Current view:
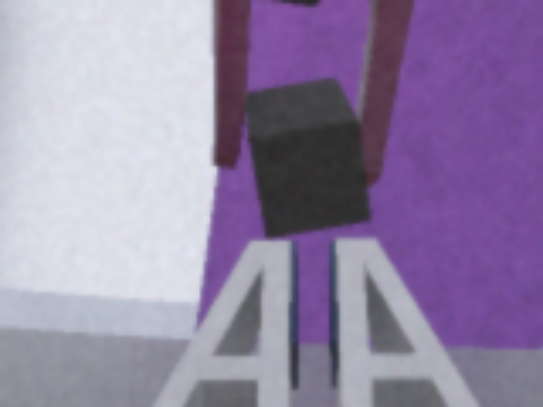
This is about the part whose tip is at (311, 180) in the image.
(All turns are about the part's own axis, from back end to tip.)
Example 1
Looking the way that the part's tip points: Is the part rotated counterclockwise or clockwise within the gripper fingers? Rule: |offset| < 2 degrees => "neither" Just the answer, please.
Clockwise

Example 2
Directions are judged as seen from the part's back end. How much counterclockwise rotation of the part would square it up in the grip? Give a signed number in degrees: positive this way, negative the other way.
18

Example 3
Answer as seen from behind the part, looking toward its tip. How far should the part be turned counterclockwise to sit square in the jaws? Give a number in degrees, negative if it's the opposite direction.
18
